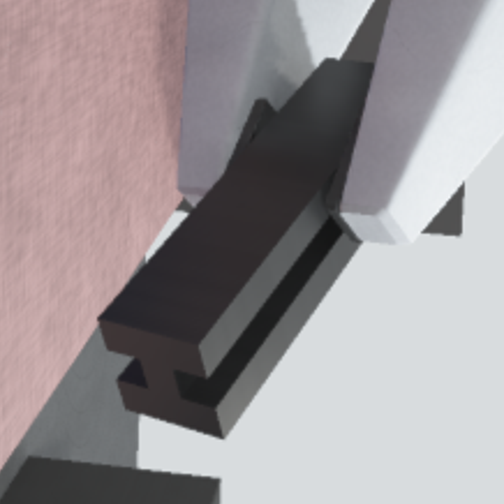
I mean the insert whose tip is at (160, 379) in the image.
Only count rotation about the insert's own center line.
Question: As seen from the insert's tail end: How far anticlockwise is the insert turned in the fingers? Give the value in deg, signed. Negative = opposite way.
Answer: 5

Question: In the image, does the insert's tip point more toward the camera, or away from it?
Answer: Toward
